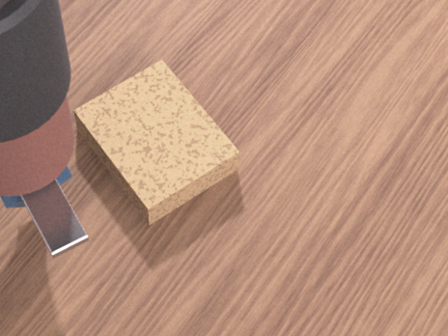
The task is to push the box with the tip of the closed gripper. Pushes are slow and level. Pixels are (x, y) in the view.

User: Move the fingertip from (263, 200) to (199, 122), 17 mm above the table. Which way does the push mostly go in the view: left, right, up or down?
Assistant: up

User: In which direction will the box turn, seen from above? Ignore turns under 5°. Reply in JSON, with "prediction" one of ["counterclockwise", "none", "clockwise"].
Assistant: {"prediction": "counterclockwise"}
